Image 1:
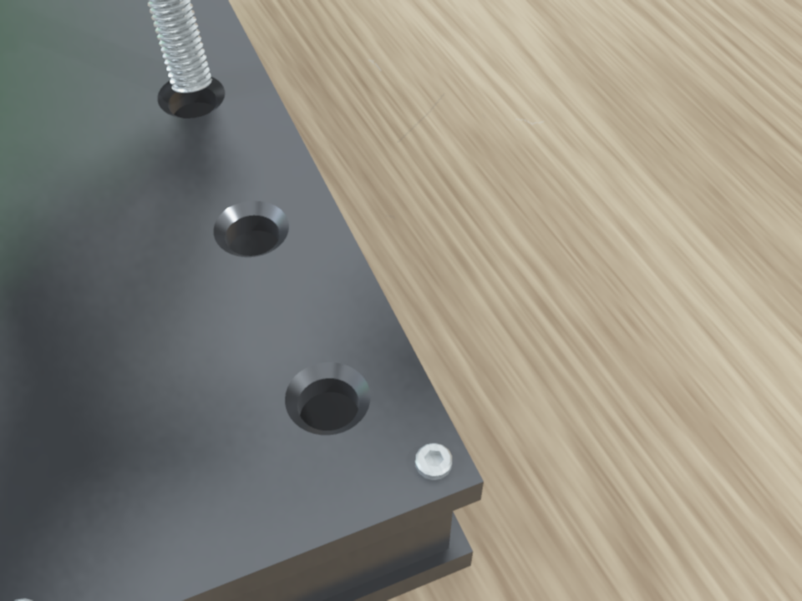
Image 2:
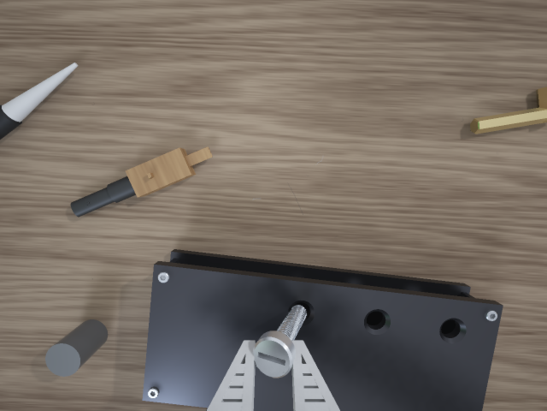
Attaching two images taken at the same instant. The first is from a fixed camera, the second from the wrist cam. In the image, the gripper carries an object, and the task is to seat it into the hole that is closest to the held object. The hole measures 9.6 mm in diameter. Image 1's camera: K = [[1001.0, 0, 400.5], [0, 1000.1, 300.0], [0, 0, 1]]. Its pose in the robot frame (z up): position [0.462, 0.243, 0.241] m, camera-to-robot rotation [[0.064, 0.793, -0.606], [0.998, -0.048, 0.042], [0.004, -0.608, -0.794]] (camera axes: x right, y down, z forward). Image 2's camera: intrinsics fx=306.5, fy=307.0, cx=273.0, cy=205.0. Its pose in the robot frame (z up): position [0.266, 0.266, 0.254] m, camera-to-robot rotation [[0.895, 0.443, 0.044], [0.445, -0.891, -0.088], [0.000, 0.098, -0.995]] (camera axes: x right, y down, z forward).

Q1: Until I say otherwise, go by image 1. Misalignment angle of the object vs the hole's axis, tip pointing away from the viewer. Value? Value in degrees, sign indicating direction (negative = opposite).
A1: -18

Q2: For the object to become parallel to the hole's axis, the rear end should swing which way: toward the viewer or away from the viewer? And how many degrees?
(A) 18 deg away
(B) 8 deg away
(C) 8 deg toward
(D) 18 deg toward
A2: D
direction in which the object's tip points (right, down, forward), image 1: [0.14, 0.80, 0.58]

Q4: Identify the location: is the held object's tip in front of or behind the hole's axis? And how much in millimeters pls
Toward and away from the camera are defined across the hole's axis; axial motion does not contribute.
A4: behind, 1.5 mm

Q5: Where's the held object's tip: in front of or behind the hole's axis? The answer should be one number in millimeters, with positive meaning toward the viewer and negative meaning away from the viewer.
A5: -1.5

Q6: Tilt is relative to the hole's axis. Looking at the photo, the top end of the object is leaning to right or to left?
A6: left

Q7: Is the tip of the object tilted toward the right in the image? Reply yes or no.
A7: yes
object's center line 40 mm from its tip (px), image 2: (272, 356)
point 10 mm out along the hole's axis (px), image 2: (303, 323)
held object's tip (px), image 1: (192, 84)
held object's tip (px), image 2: (298, 312)
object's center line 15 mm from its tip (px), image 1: (171, 10)
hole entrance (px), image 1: (191, 95)
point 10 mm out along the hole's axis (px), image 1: (182, 54)
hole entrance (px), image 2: (301, 313)
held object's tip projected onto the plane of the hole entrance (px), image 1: (193, 89)
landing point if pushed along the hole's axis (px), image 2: (298, 311)
